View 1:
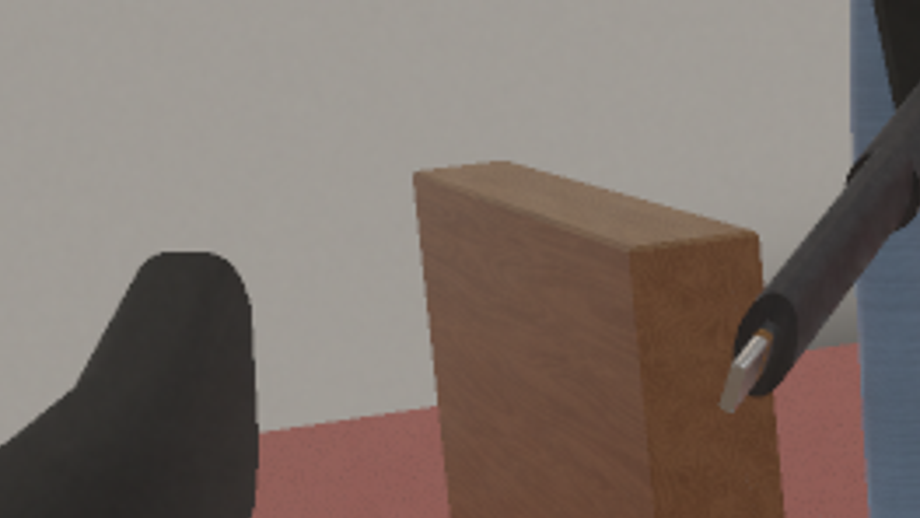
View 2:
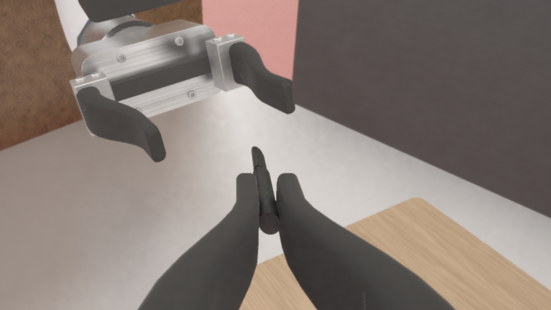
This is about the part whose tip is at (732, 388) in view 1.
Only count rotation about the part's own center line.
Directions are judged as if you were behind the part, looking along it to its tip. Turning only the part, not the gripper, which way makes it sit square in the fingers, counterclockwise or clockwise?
clockwise

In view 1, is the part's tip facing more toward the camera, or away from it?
toward

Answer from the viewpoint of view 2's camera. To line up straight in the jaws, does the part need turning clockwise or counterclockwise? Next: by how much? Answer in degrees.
28° clockwise

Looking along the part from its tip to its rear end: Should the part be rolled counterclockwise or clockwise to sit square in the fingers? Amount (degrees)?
28° counterclockwise
